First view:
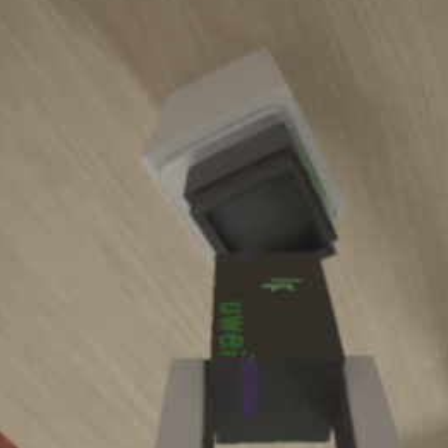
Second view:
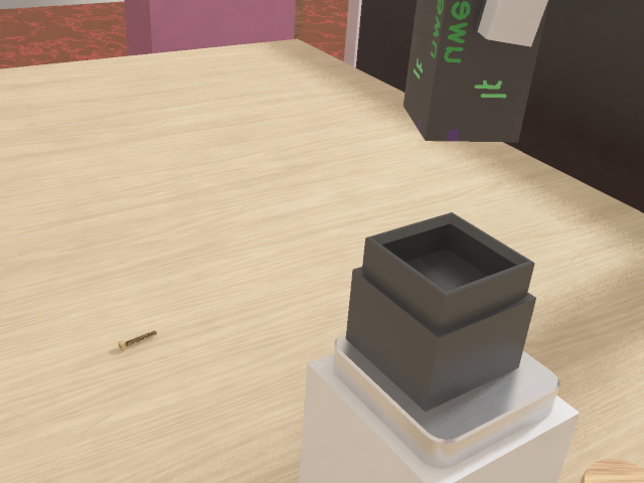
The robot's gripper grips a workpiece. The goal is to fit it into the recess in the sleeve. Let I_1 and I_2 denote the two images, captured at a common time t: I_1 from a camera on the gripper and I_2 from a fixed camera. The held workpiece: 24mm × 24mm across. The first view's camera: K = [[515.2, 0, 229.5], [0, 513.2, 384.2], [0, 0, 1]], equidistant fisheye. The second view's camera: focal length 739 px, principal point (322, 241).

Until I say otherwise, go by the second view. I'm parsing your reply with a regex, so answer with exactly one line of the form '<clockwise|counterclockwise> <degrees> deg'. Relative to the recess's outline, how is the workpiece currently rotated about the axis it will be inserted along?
clockwise 27 deg

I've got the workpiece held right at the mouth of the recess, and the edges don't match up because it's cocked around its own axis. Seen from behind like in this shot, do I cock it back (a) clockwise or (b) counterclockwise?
b

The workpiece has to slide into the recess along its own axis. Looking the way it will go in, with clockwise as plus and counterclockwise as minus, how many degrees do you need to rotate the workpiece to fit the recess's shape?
-27°

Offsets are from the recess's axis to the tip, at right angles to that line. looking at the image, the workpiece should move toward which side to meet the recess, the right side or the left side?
the right side

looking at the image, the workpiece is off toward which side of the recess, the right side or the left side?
the left side

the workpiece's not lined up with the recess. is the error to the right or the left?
to the left

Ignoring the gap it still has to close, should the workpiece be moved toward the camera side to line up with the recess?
No

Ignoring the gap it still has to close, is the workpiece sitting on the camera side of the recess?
Yes

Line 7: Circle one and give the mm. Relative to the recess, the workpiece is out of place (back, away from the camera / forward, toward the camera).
Forward, toward the camera, 4 mm
